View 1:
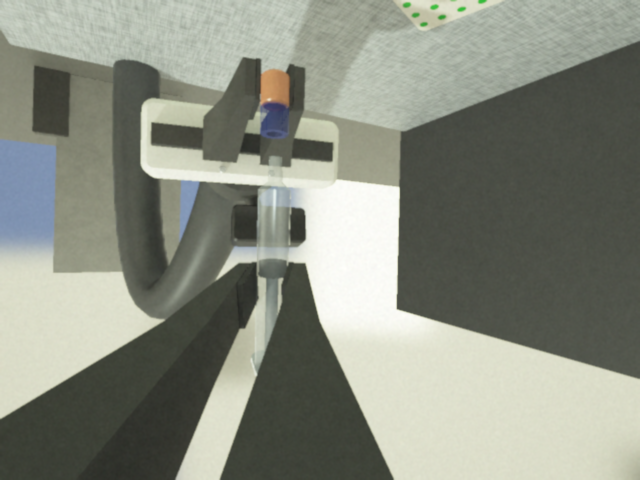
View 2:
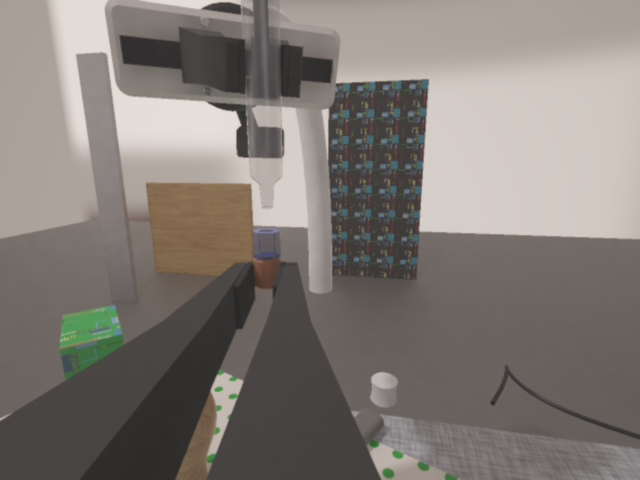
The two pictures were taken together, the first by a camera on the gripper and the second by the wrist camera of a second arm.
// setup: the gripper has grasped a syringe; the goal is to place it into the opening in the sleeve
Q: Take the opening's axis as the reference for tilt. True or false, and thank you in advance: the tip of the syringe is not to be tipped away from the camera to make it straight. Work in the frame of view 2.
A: True

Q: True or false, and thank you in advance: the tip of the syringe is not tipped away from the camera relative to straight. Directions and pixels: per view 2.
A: False

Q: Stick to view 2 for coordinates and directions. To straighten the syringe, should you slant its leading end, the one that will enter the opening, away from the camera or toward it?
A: toward

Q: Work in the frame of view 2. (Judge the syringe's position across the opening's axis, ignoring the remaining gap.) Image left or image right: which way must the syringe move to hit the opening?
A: Image left
